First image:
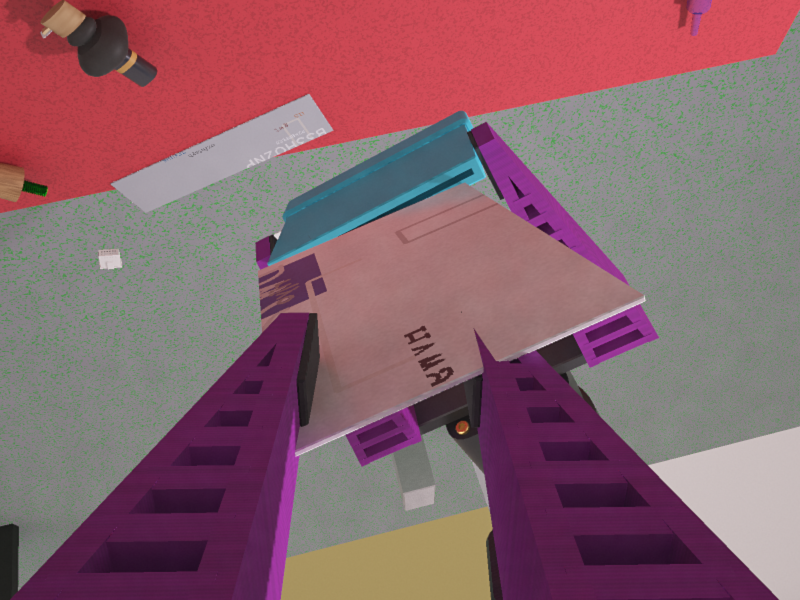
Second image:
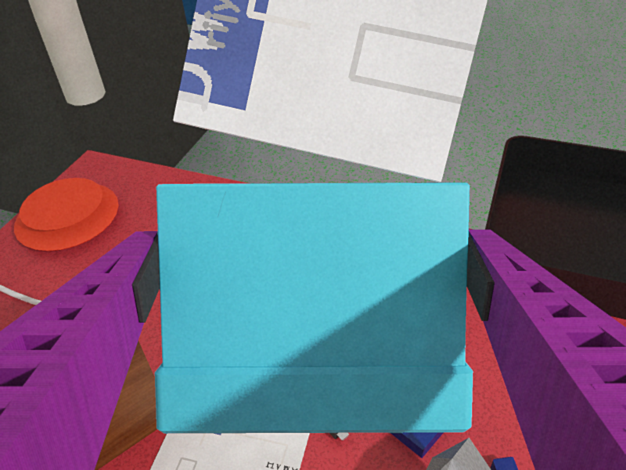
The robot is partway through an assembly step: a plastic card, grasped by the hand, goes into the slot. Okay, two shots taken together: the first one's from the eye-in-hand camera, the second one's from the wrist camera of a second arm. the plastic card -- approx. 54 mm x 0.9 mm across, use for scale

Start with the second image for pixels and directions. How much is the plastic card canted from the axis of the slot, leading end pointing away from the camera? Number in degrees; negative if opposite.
0
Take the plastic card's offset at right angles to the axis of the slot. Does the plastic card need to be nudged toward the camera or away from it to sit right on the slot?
Toward it
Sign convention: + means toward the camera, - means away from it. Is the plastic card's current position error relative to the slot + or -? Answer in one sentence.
The error is -.
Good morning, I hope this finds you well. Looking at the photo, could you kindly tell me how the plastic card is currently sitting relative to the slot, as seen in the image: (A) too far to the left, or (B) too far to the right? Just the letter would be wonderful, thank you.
A
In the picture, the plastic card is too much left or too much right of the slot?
Too much left
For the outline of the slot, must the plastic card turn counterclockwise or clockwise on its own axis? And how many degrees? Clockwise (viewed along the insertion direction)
8 degrees counterclockwise
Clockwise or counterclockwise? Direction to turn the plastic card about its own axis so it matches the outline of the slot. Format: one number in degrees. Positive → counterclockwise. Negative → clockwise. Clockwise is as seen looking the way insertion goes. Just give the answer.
8
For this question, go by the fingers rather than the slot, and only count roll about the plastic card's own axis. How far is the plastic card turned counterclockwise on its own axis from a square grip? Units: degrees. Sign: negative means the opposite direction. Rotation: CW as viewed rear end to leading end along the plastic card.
21
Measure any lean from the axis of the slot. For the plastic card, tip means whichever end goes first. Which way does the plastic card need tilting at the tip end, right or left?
Right
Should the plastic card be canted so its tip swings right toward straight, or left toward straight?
Right
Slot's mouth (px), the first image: (373, 221)
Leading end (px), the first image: (362, 227)
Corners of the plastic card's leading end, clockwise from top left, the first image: (263, 268), (459, 184), (460, 187), (264, 271)
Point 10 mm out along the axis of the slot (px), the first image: (371, 236)
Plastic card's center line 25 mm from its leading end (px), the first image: (380, 255)
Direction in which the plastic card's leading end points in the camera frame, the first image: [-0.20, -0.32, 0.92]
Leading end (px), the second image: (303, 151)
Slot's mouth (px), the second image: (312, 183)
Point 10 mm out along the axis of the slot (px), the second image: (312, 131)
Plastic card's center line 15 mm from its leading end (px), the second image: (321, 74)
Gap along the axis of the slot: 6.3 mm
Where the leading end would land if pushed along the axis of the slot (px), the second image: (303, 183)
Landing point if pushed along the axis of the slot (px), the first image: (364, 219)
